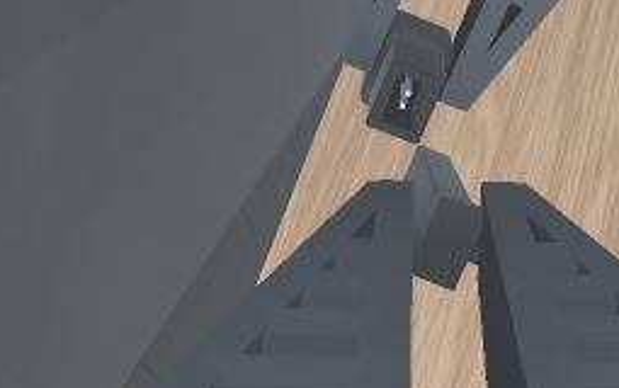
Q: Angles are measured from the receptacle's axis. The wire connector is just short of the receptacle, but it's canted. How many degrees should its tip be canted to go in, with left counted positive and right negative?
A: -4.6°
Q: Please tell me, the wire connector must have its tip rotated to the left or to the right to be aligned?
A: To the right.
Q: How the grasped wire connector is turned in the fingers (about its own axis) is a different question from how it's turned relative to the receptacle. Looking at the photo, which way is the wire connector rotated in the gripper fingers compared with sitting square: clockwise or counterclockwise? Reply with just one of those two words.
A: clockwise
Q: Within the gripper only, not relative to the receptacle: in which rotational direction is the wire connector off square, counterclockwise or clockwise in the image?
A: Clockwise
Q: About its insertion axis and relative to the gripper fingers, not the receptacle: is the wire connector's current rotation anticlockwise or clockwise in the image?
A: clockwise
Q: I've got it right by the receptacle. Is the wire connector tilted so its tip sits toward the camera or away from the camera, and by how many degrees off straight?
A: Tip away from the camera, 9.2°
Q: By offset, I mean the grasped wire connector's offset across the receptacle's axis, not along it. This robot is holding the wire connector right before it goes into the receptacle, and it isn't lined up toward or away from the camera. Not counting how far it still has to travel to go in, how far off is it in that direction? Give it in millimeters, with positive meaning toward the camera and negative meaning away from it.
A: -4.7 mm
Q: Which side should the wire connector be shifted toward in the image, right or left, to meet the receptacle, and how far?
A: Left, 2.6 mm
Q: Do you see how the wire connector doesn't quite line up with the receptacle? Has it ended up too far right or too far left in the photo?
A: It's ended up too far right.
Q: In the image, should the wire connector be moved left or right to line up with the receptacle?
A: Left
